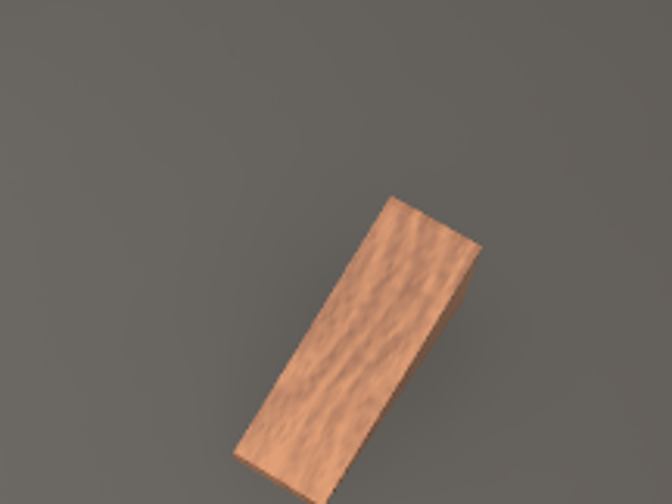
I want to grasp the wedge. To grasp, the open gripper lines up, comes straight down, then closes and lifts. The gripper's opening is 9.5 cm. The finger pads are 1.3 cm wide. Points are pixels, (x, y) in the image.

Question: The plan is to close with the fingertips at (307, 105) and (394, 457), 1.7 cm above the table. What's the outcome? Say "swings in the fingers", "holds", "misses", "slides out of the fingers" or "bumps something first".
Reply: slides out of the fingers
